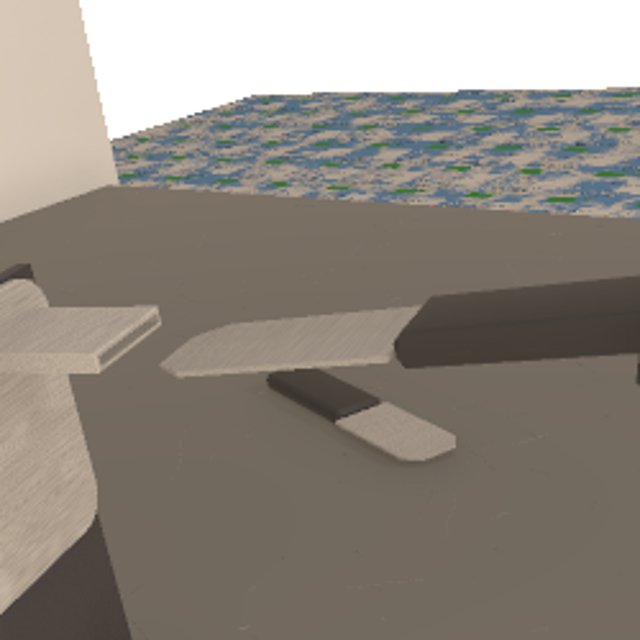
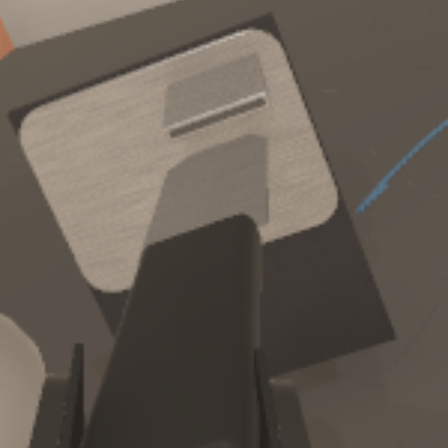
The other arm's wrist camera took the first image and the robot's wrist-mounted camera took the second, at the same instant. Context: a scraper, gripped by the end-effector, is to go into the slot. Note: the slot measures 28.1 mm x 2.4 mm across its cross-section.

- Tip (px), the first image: (176, 352)
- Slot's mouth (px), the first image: (130, 338)
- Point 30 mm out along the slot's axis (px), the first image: (246, 338)
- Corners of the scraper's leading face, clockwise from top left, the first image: (159, 364), (192, 337), (192, 340), (160, 367)
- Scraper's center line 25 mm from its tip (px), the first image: (271, 344)
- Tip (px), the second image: (218, 145)
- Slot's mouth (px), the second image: (216, 118)
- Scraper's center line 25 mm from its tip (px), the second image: (212, 180)
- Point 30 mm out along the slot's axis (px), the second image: (219, 163)
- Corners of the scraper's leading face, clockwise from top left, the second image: (191, 154), (245, 134), (246, 136), (192, 156)
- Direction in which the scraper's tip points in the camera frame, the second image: [0.14, -0.19, 0.97]
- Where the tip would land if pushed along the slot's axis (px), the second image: (217, 128)
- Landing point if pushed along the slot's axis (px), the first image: (130, 351)
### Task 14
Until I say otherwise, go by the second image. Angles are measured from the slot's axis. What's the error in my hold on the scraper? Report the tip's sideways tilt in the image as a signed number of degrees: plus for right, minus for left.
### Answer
5°
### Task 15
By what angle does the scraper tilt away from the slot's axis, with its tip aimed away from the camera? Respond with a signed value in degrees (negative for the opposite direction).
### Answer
4
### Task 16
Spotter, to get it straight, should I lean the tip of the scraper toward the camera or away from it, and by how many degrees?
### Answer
Toward the camera, 4°
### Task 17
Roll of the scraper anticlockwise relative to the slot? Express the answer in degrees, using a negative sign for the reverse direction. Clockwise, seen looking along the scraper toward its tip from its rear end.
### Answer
2
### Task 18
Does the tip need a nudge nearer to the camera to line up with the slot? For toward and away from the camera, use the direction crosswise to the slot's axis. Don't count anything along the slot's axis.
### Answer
Yes
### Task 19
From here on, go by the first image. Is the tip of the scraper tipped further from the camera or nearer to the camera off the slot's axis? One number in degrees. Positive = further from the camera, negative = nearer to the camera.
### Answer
5
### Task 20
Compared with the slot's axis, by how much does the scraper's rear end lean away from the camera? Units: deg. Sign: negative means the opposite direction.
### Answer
-5
